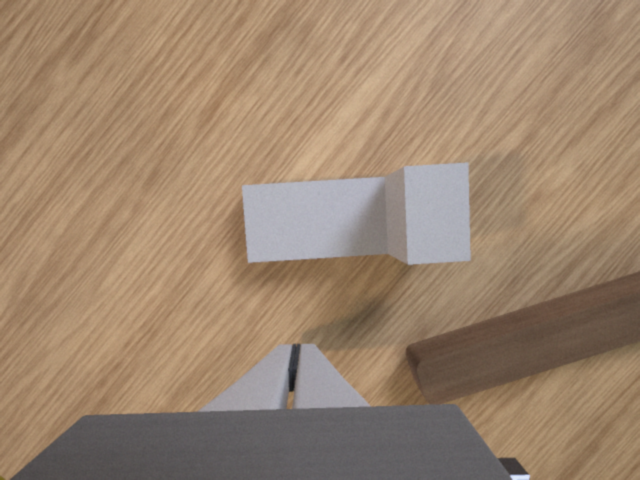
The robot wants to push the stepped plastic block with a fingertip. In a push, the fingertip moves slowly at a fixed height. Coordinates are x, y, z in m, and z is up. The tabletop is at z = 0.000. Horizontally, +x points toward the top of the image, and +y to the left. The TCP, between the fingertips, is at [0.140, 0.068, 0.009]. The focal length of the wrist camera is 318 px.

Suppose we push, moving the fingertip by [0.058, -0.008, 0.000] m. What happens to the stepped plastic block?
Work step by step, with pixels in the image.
The push goes from [296, 353] to [313, 226].
In the image, it goes mostly up.
The center of mass is at [366, 216].
The push's line passes left of the center of mass.
Pushing up, left of the center of mass, turns it clockwise.
Answer: It slides, and turns clockwise by about 20° (seen from above).
